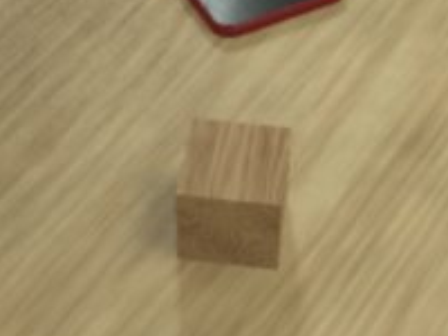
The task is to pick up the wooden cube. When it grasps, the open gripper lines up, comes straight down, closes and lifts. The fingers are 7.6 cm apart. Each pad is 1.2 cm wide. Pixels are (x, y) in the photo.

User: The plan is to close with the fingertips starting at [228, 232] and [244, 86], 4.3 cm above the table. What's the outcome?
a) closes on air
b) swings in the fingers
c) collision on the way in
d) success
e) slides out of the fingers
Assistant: a
